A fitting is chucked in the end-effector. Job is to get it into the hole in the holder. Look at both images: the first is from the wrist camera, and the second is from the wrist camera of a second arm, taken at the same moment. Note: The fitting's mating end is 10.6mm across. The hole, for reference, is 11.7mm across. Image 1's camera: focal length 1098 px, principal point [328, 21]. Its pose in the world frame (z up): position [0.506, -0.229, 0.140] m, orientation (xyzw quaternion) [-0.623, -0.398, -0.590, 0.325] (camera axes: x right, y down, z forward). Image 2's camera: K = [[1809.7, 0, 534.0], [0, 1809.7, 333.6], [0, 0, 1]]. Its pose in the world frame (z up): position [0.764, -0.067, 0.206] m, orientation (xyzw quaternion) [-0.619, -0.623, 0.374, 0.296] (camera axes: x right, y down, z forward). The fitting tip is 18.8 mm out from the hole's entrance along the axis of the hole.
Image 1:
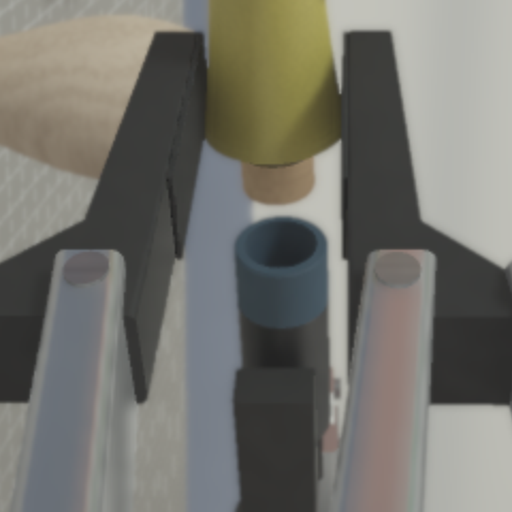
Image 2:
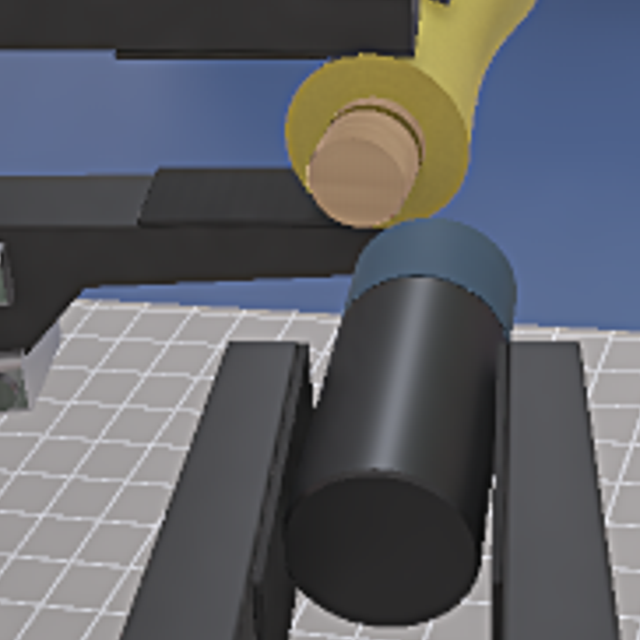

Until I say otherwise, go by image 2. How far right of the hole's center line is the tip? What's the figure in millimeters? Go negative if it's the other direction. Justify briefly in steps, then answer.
Tip at [356, 183], hole at [435, 287]
Gap along the axis ≈ 18.8 mm
Pushed straight in, it lands at [327, 275]
Its miss has a component of 107.5 px left
Scale that way ≈ 10.77 px/mm
Offset = 107.5 / 10.77 = 10.0 mm
Answer: -10.0
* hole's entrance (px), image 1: [280, 243]
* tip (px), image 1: [279, 186]
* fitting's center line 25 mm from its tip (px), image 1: [269, 28]
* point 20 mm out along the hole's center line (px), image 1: [276, 140]
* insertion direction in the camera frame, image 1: [0.01, 0.88, 0.47]
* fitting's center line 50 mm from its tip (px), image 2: [445, 10]
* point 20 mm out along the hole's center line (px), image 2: [456, 188]
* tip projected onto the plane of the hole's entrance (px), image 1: [283, 286]
